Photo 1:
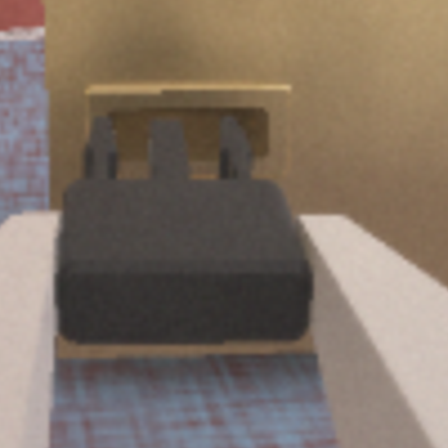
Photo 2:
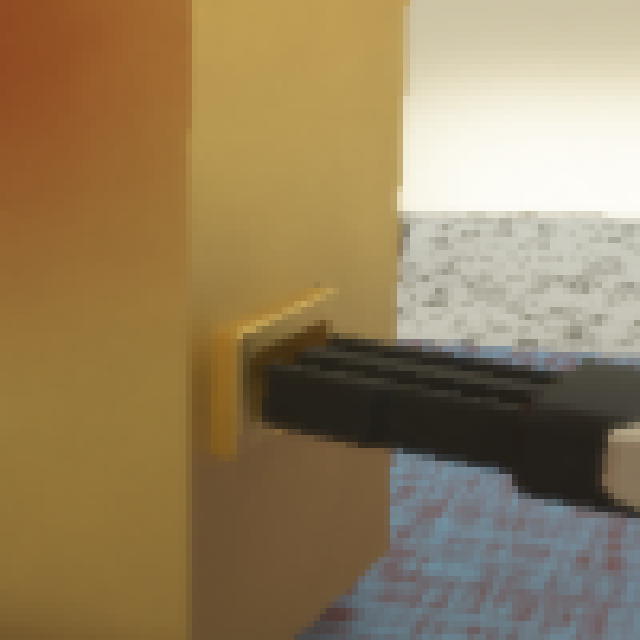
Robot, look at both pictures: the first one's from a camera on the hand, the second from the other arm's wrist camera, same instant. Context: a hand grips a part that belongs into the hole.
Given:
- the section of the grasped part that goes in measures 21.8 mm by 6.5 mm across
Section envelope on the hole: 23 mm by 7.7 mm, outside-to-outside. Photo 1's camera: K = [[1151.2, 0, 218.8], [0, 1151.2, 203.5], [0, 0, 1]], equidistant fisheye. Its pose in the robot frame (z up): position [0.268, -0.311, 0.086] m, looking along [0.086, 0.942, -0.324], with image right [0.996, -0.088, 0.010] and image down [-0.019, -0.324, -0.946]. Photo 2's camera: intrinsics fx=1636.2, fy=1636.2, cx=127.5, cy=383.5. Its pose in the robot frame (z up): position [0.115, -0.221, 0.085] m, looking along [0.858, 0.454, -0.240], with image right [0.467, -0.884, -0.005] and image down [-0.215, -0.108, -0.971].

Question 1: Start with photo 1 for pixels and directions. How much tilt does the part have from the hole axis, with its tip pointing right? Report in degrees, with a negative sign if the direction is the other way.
0.8
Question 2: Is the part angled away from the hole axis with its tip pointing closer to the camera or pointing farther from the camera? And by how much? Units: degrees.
Closer, 3.5°
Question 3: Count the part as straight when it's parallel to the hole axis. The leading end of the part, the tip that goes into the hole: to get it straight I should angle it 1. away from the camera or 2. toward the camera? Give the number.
1
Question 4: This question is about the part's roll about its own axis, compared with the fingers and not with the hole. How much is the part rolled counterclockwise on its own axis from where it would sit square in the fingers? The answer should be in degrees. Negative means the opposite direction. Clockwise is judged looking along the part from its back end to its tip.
0.0
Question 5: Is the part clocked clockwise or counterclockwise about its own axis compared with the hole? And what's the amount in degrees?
Clockwise, 1.3°
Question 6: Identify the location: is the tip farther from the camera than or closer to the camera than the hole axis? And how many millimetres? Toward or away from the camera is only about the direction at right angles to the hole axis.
Closer, 0.7 mm
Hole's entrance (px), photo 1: (188, 134)
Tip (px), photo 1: (164, 139)
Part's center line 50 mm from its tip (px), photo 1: (184, 305)
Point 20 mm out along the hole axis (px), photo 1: (198, 177)
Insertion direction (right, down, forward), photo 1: [-0.09, -0.32, 0.94]
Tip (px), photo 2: (300, 377)
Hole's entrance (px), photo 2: (290, 369)
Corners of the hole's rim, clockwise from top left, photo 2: (249, 356), (329, 316), (327, 381), (248, 428)
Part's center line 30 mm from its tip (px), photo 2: (579, 427)
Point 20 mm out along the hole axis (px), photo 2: (468, 389)
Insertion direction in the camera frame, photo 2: [-0.88, -0.11, 0.45]
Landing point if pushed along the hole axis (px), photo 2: (278, 375)
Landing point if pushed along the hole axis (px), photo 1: (163, 134)
